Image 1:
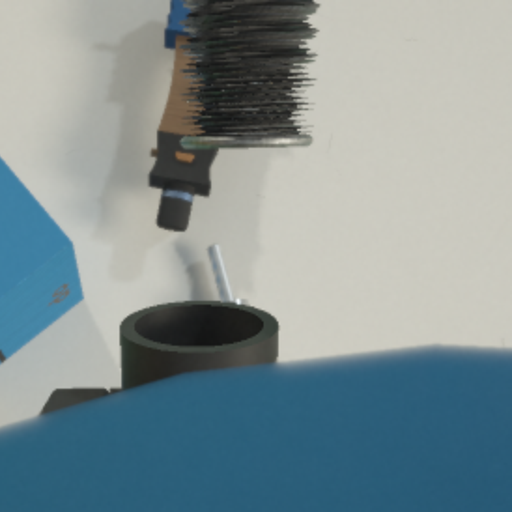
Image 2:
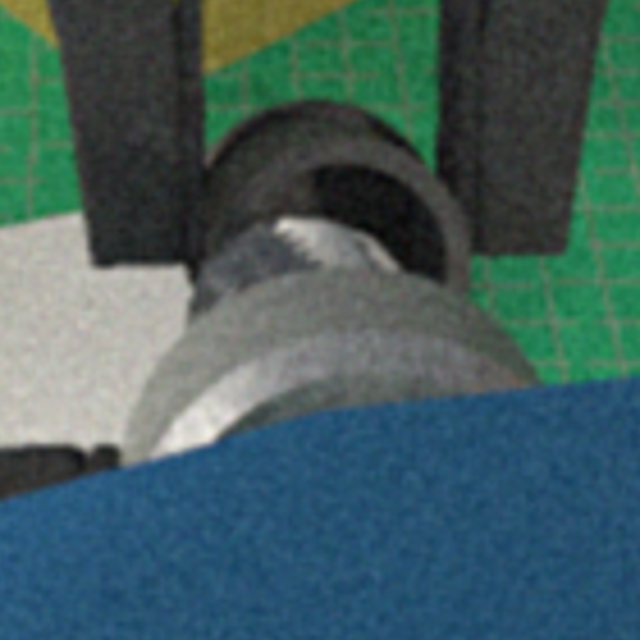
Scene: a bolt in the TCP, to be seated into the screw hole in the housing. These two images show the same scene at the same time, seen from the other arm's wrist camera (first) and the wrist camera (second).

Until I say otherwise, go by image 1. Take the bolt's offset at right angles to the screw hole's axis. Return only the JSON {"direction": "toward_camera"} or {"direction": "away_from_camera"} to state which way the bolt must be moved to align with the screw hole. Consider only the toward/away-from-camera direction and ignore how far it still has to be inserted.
{"direction": "toward_camera"}
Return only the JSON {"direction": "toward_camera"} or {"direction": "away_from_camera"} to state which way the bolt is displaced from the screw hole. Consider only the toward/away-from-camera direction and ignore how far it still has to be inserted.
{"direction": "away_from_camera"}
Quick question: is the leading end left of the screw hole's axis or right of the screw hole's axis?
right
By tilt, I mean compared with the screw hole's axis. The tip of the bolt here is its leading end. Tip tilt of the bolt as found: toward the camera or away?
As found, the tip is tilted 8° toward the camera.
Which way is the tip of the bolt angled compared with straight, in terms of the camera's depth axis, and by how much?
Toward the camera, 8°
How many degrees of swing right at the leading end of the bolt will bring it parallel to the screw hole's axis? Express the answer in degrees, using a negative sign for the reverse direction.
0
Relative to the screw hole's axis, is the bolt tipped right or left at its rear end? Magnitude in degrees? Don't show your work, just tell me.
0°
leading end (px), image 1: [246, 147]
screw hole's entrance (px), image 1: [198, 324]
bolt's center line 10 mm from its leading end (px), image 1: [248, 54]
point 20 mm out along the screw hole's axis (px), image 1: [198, 161]
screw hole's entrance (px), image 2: [342, 269]
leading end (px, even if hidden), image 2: [297, 327]
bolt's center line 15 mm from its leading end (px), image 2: [316, 397]
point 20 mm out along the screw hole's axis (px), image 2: [377, 308]
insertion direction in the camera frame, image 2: [-0.04, -0.27, 0.96]
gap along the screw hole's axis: 21.3 mm
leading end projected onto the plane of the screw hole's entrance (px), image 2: [269, 283]
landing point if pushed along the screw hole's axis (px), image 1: [242, 320]
